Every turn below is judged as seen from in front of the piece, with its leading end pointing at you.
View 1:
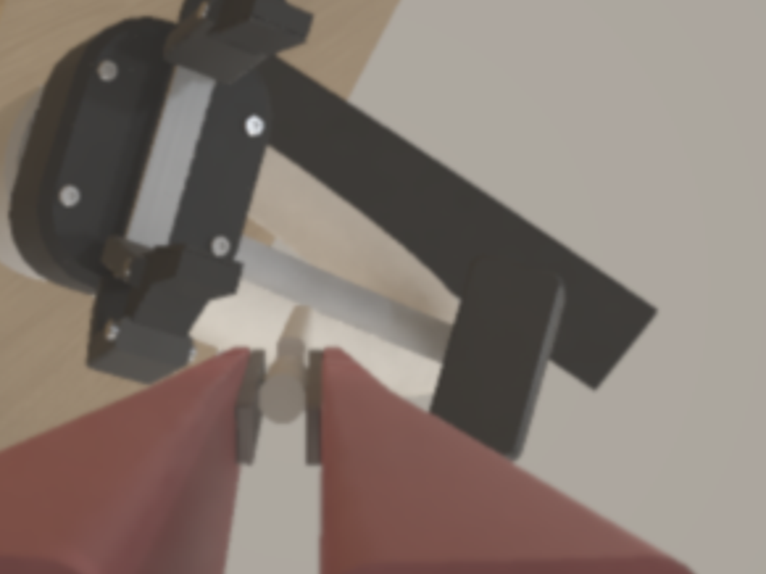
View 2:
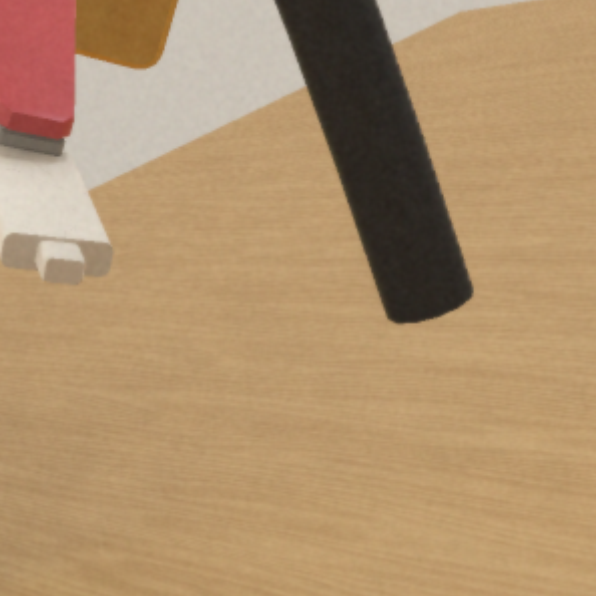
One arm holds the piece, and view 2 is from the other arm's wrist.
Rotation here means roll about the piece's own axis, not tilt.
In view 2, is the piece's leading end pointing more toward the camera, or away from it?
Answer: Toward

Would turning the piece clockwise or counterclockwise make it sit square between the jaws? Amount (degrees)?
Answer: Clockwise, 5 degrees
